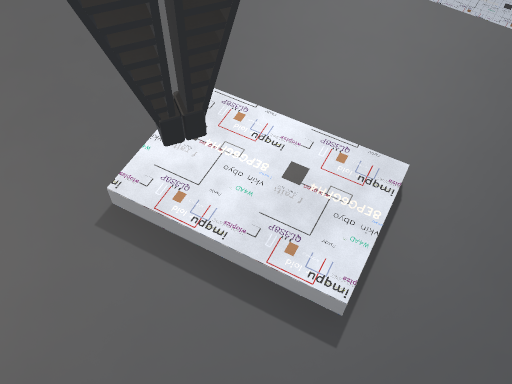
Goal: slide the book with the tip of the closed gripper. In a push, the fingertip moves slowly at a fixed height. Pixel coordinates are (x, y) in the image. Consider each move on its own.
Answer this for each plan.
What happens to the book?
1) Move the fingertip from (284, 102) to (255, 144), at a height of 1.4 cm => It slides, and turns counterclockwise by about 10° (seen from above).
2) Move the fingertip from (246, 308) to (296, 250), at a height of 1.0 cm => It slides, and turns counterclockwise by about 15° (seen from above).
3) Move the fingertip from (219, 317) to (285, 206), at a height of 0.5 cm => It slides, and turns counterclockwise by about 20° (seen from above).
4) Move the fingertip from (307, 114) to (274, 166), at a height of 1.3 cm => It slides along with almost no turn.
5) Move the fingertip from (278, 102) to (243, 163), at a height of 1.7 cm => It slides, and turns counterclockwise by about 20° (seen from above).
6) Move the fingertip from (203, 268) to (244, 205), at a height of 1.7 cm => It slides along with almost no turn.
